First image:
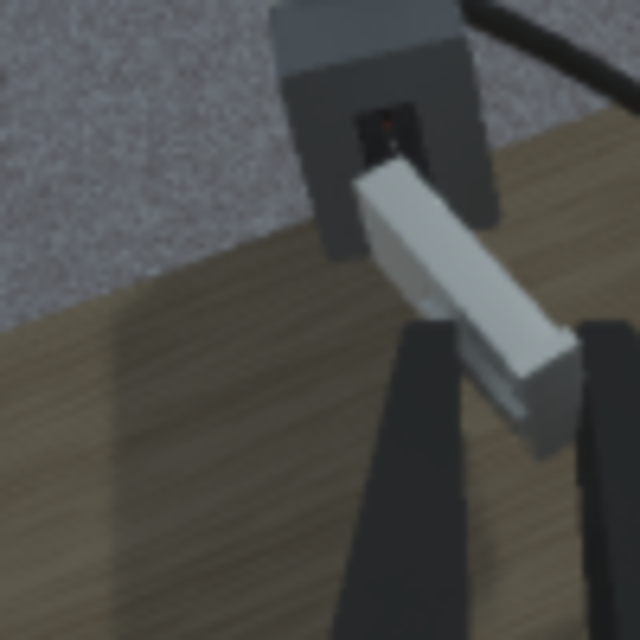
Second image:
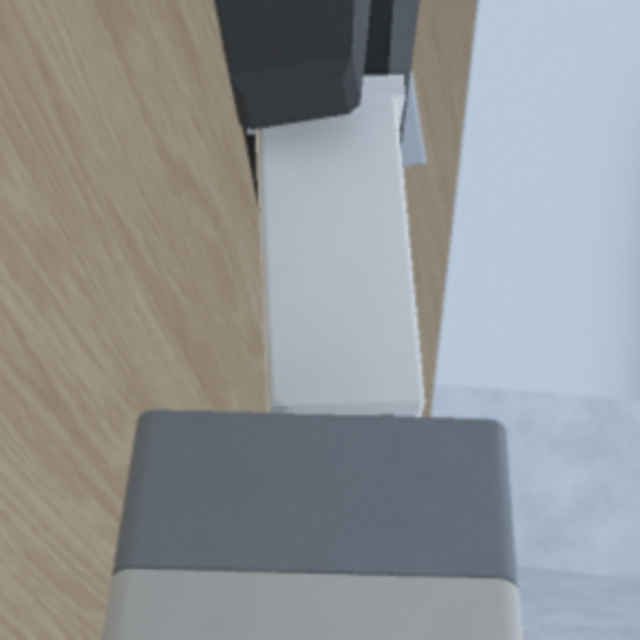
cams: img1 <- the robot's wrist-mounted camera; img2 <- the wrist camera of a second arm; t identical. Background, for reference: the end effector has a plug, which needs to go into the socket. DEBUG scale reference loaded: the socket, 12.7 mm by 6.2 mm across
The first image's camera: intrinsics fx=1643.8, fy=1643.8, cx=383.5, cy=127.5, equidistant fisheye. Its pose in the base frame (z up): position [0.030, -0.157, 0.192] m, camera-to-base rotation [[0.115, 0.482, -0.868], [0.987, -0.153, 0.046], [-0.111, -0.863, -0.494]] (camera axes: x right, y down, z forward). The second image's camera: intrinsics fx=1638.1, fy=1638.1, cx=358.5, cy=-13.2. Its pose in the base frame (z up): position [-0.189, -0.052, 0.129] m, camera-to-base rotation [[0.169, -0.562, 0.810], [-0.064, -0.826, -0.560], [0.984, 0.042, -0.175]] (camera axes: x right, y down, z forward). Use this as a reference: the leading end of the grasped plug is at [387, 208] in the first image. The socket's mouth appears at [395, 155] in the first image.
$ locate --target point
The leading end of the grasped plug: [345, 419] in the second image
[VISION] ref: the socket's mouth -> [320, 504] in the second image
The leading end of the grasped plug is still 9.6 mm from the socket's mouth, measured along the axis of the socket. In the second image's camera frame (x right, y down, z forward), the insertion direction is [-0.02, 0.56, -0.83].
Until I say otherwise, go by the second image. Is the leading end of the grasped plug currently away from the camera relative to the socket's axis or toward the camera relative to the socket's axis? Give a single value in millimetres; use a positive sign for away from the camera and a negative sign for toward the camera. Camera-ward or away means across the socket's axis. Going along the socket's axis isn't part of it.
1.8
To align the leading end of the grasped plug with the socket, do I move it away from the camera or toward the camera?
toward
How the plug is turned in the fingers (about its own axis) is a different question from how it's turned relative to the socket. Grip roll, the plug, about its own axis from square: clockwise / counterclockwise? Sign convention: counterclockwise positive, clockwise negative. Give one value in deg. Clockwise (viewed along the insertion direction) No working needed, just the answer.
12
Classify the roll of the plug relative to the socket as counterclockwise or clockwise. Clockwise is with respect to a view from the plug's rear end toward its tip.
counterclockwise
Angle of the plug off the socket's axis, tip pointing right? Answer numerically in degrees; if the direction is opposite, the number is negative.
6
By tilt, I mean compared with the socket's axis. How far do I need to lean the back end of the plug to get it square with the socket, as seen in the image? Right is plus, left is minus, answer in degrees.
6°
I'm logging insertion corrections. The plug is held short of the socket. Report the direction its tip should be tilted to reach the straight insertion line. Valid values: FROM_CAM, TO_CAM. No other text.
TO_CAM
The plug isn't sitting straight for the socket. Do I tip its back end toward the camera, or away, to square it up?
Away
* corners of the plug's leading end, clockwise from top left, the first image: [350, 181], [400, 153], [421, 234], [374, 261]
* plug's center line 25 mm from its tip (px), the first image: [531, 374]
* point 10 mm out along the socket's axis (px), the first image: [409, 219]
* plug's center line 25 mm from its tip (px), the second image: [326, 136]
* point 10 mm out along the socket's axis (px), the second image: [324, 398]
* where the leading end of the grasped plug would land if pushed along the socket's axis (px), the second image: [342, 521]
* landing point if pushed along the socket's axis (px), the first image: [374, 147]
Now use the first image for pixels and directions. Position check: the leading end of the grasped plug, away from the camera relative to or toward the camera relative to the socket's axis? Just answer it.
toward
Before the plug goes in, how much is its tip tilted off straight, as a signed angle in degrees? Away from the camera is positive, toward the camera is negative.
-5°
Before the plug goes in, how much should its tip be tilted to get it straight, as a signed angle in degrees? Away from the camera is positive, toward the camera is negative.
+5°
